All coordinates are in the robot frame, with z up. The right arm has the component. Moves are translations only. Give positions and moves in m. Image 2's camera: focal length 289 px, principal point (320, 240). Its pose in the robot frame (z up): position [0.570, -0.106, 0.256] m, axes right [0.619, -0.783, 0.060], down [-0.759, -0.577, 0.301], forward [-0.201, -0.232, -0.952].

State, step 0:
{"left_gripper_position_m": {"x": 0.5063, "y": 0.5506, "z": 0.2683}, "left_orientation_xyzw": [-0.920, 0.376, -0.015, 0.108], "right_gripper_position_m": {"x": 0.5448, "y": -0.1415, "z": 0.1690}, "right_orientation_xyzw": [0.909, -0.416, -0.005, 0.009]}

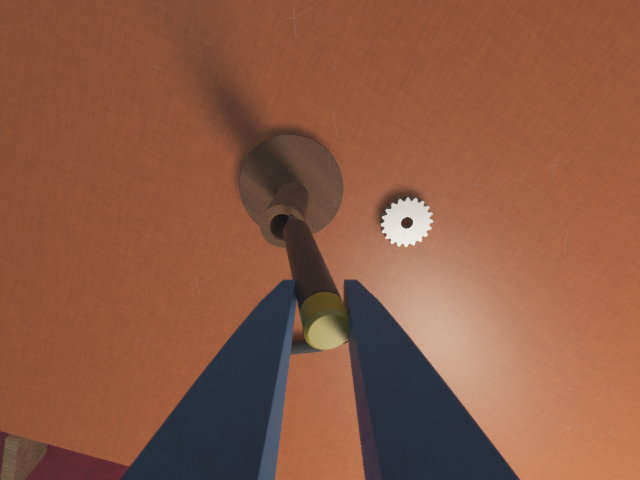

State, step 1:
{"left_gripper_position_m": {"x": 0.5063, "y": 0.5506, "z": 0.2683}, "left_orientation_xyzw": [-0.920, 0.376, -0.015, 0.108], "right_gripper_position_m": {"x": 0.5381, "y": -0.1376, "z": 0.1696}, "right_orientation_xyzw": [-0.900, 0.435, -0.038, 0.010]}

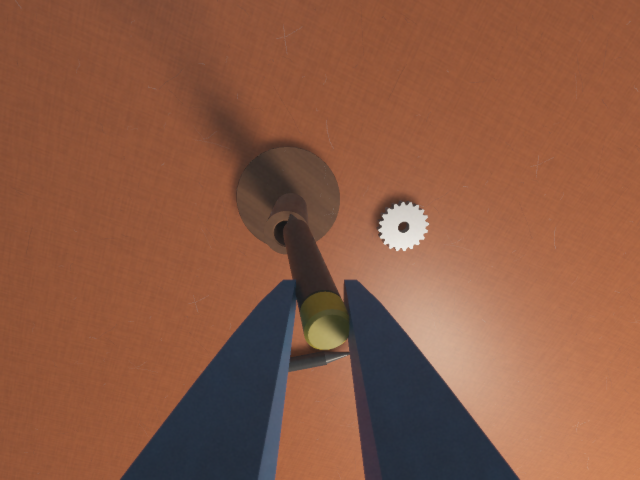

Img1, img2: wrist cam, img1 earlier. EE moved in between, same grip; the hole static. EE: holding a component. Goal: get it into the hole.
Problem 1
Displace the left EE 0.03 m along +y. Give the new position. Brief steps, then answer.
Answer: Now at {"x": 0.5063, "y": 0.5506, "z": 0.2683}
Move by {"x": 0.0000, "y": 0.0300, "z": 0.0000}
x: 0.5063 + 0.0000 = 0.5063
y: 0.5506 + 0.0300 = 0.5806
z: 0.2683 + 0.0000 = 0.2683
Final answer: {"x": 0.5063, "y": 0.5806, "z": 0.2683}
